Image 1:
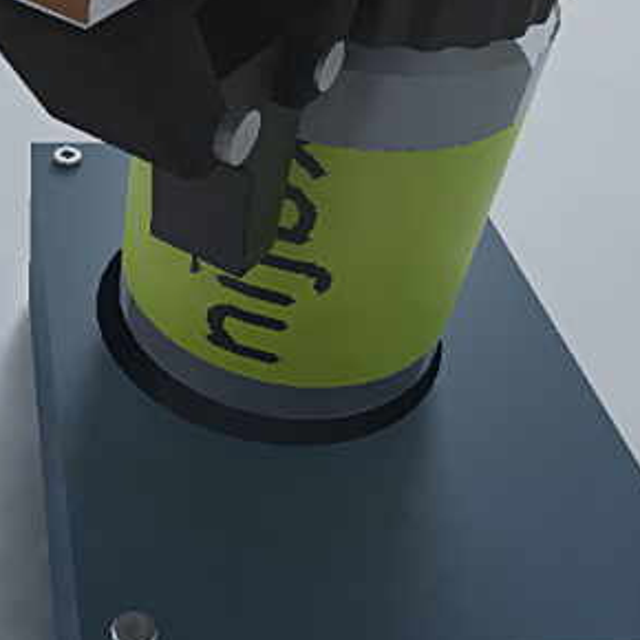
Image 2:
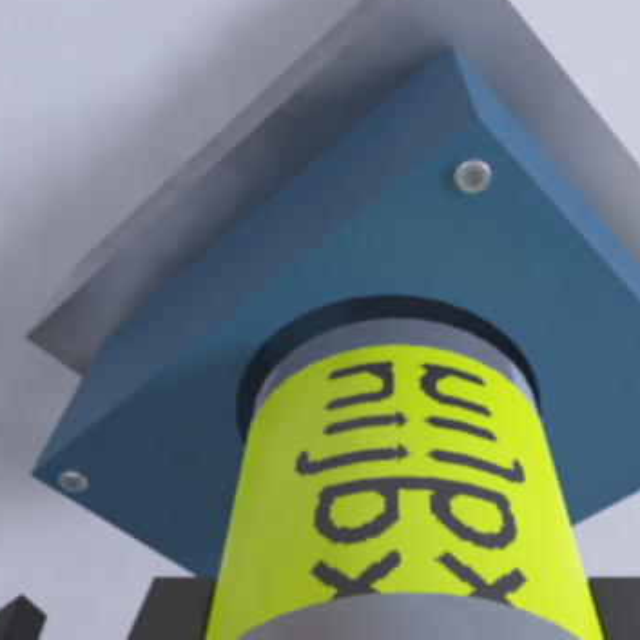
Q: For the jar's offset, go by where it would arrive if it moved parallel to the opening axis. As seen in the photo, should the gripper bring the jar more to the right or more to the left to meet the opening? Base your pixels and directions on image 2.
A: It should bring it more to the left.
